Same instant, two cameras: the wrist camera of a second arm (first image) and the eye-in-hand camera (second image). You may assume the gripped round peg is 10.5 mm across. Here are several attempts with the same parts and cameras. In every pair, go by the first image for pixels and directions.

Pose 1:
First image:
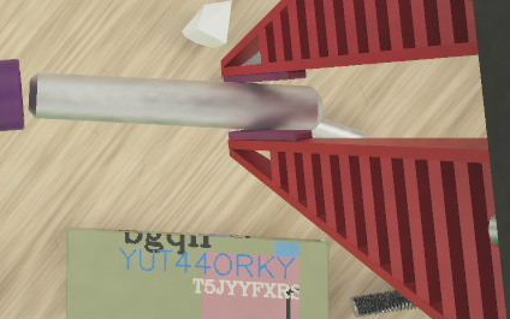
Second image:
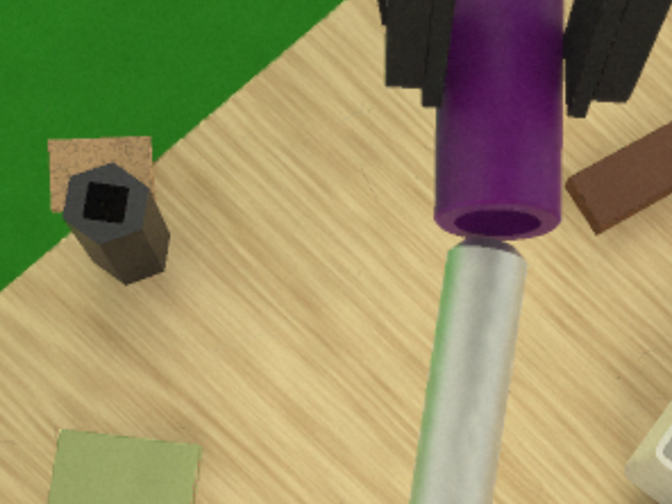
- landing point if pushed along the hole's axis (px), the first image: (22, 95)
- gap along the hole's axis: 1.6 mm

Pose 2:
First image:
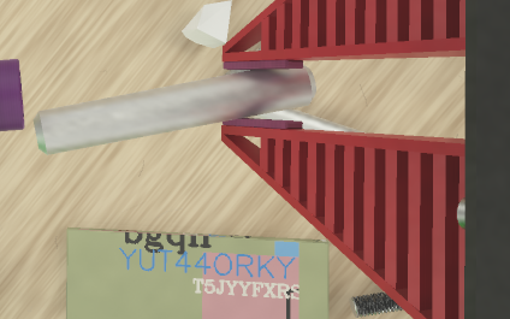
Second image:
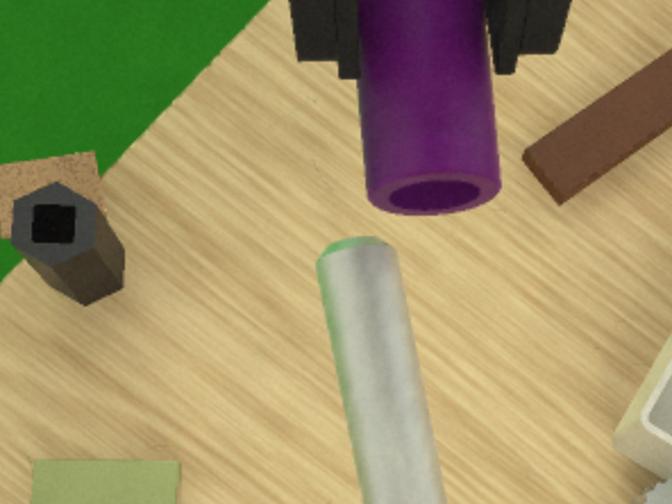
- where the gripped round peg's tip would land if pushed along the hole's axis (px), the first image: (25, 135)
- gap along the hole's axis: 2.4 mm

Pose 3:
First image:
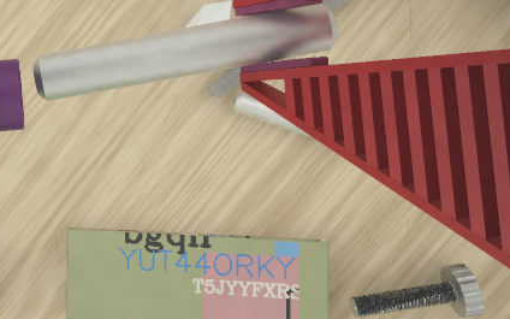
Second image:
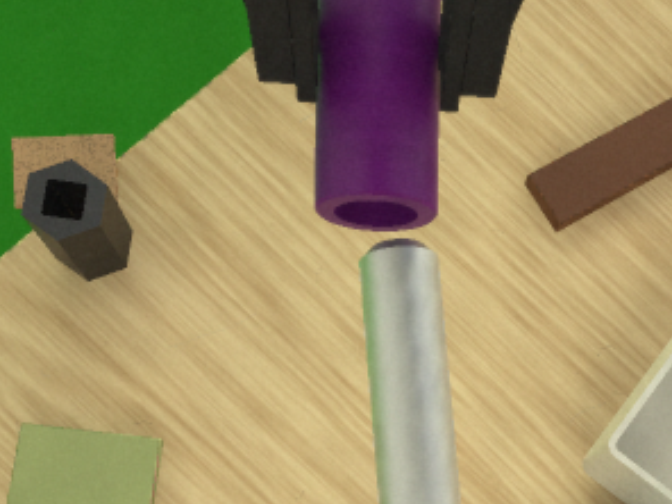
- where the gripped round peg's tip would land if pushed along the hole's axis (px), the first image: (20, 80)
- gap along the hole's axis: 3.4 mm

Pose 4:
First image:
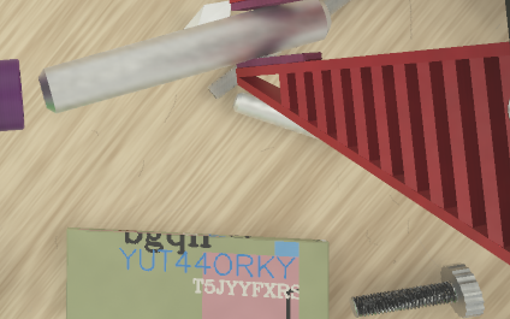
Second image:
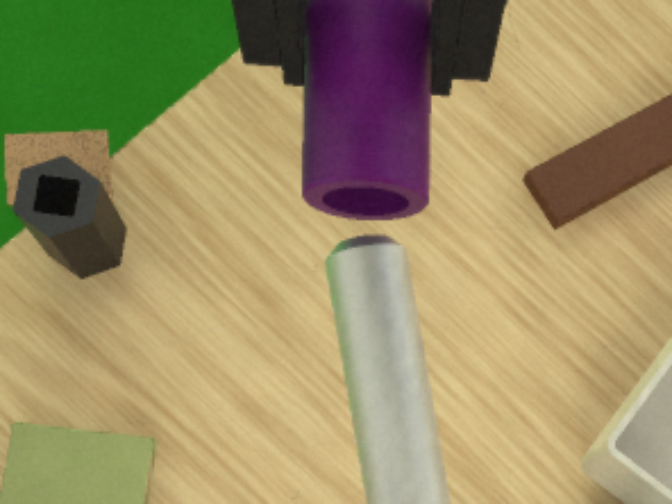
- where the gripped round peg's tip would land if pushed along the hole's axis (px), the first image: (22, 94)
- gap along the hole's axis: 4.6 mm
